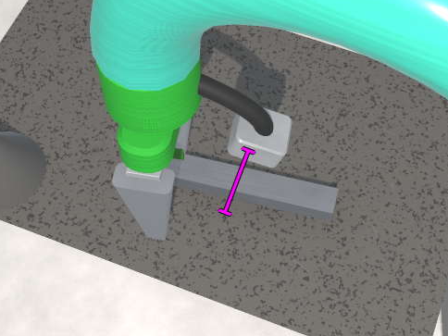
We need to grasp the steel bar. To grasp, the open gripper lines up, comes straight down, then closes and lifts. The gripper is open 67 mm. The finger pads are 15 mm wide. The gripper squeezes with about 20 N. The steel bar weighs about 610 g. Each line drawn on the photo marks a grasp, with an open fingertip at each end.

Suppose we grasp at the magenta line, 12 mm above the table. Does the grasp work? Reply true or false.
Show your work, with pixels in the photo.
Open fingertips: (224, 212) and (248, 150)
Way in: clear.
The fingers overlap it by 4 mm from their tips.
Width at the pads: 26 mm
Once gripped, the pads press on it head-on.
Weight: about 610 g
Center of mass: (234, 182), 2 mm horizontally from the middle of where it's gripped
The pads can hold that.
Answer: true
